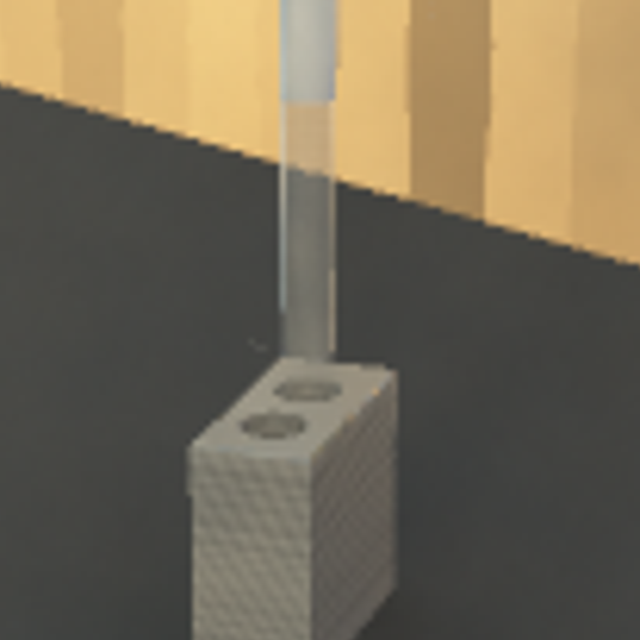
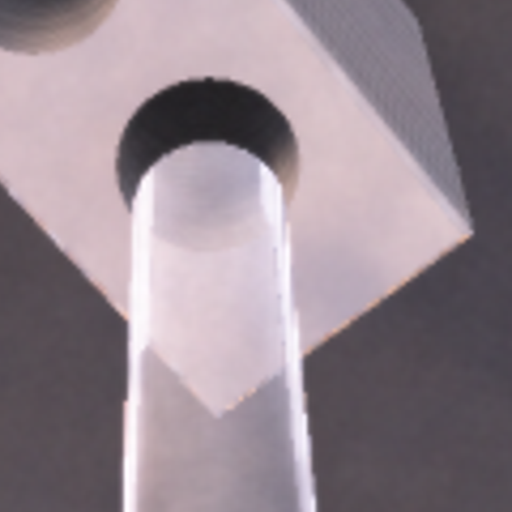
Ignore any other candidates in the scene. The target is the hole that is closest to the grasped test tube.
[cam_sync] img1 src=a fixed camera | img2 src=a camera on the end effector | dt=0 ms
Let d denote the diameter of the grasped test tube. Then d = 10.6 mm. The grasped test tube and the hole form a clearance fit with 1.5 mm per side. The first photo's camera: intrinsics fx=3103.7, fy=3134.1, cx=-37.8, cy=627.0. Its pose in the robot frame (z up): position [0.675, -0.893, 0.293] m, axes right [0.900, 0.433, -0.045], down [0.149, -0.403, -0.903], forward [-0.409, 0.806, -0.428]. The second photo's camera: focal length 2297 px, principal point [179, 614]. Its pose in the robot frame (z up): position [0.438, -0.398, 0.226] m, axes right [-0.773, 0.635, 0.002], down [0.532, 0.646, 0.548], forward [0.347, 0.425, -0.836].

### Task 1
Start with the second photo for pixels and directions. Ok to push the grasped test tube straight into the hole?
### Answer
Yes. It's lined up and straight, so push it straight in.
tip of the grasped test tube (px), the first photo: [308, 352]
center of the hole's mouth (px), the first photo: [308, 390]
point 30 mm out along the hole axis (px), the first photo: [308, 245]
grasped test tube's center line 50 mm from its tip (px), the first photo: [308, 104]
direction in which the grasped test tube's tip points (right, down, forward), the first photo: [0.05, 0.90, 0.43]
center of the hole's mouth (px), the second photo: [208, 166]
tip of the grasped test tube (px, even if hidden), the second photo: [209, 208]
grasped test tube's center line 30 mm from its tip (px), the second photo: [215, 411]
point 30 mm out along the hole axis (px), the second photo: [214, 352]
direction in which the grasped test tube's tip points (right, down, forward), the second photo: [0.00, -0.55, 0.84]
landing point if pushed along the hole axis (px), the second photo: [207, 165]
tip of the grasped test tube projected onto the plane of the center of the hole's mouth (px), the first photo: [307, 390]
